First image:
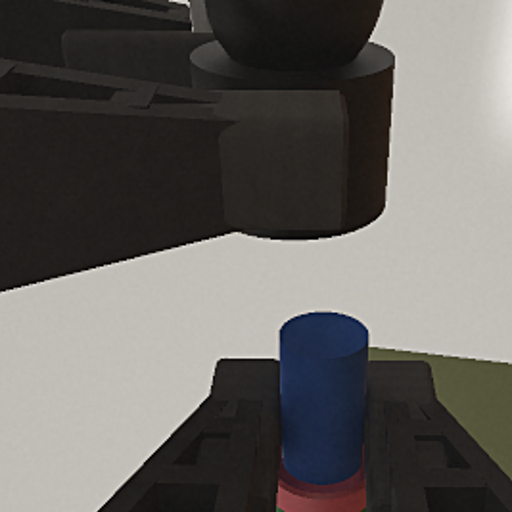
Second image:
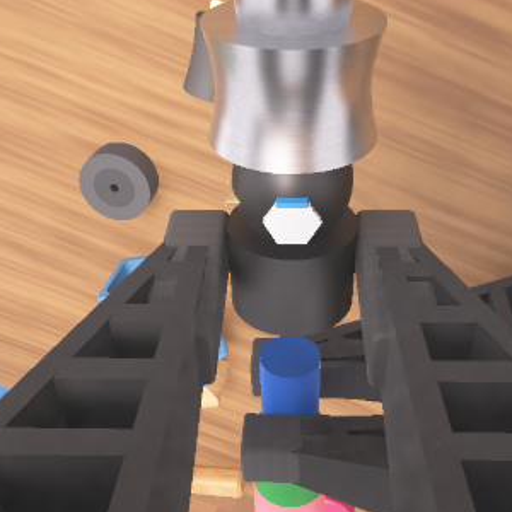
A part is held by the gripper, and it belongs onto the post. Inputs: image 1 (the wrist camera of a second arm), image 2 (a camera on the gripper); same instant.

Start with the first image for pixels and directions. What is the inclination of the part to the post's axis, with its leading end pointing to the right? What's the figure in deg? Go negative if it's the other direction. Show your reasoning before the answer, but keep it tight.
Leading end at (294, 203)
10 mm back along its center line: (293, 108)
If it were straight, that would be at (293, 108)
The difference has a component of 0.0 px to the left
At about 9.61 px/mm, that's 0.0 / 9.61 = 0.0 mm
Its tail end leans asin(0.0 / 10) = 0° that way
Final answer: 0

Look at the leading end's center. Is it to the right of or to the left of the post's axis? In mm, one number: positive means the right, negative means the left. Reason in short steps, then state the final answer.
Leading end at (294, 203), post at (323, 334)
Gap along the axis ≈ 17.2 mm
Pushed straight on, it lands at (296, 335)
Its miss has a component of 27.4 px to the left
Scale that way ≈ 7.86 px/mm
Offset = 27.4 / 7.86 = 3.5 mm
Final answer: -3.5
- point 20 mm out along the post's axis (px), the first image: (326, 176)
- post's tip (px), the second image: (290, 356)
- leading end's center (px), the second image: (292, 297)
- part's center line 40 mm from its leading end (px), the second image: (293, 65)
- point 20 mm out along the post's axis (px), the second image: (290, 271)
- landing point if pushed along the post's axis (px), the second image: (291, 369)
